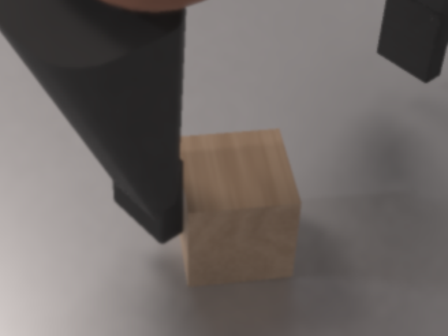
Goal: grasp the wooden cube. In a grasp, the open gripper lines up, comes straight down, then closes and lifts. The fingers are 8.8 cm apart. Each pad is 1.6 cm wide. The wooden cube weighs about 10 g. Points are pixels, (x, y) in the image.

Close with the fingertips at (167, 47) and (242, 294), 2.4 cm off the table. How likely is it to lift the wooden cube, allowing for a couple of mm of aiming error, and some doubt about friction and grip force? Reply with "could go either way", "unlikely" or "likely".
could go either way
